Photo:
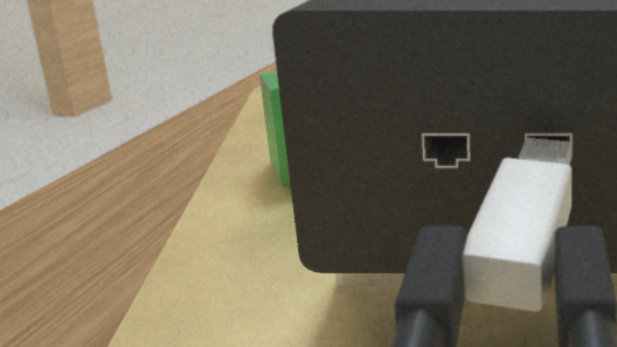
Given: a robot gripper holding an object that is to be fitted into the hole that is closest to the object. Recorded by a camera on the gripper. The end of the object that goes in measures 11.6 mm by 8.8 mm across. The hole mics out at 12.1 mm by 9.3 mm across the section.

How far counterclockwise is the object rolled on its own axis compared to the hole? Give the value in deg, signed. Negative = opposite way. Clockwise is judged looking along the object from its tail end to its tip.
0

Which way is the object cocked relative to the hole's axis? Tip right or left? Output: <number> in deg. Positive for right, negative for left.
+13

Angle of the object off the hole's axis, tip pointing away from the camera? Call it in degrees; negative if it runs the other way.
-9

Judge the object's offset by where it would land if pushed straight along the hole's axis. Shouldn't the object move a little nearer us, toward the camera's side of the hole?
No
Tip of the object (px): (548, 150)
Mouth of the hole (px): (548, 147)
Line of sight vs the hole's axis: 23°
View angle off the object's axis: 34°
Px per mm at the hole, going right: 3.6
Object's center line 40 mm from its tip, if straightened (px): (553, 228)
